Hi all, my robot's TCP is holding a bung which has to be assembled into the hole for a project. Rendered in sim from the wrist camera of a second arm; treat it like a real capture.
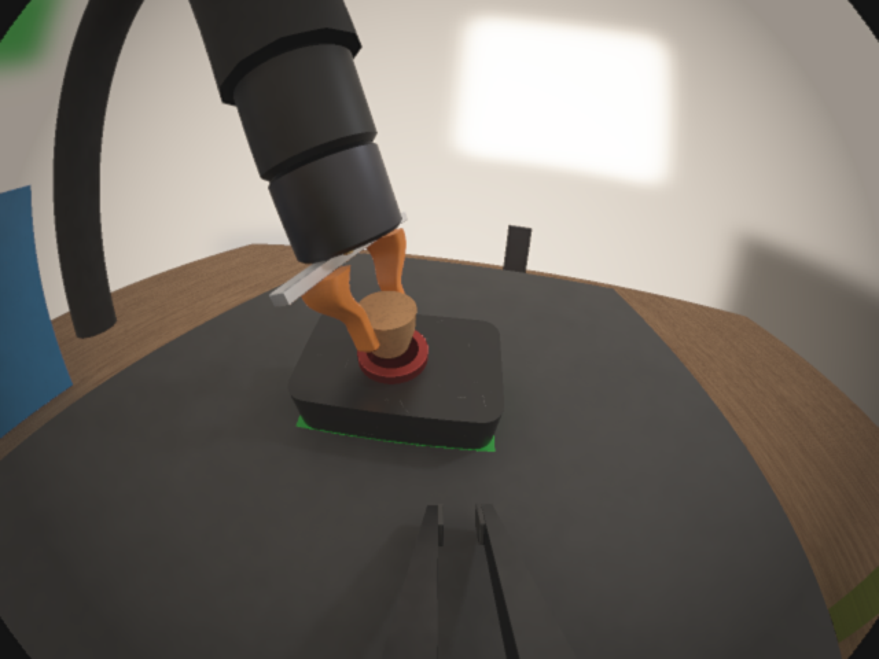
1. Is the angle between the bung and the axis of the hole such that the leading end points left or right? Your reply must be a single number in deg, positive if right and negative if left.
0
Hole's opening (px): (392, 348)
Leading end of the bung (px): (388, 343)
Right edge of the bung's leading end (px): (408, 341)
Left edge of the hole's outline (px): (365, 350)
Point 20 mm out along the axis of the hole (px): (390, 322)
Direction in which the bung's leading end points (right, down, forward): [-0.05, 0.73, 0.68]
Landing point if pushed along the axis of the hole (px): (389, 346)
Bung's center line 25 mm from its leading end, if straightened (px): (386, 309)
